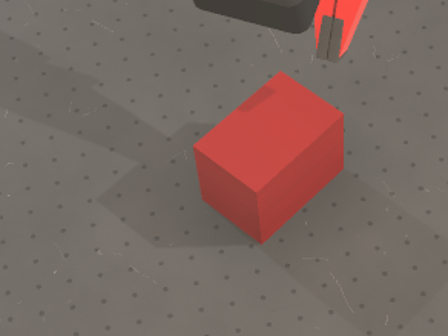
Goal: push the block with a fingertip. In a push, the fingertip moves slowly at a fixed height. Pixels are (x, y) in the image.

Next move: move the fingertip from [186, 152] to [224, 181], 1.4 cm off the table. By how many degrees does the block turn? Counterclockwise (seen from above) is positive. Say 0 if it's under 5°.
16

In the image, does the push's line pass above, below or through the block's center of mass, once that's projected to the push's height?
Below it

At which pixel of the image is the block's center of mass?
[271, 157]

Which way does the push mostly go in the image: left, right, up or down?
right
